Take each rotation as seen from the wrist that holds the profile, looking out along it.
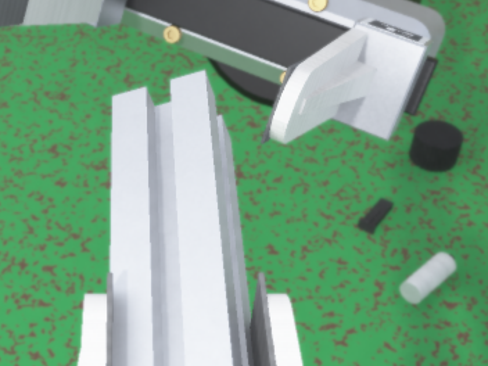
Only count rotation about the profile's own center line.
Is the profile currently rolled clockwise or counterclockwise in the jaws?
counterclockwise
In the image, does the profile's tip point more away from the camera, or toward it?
away
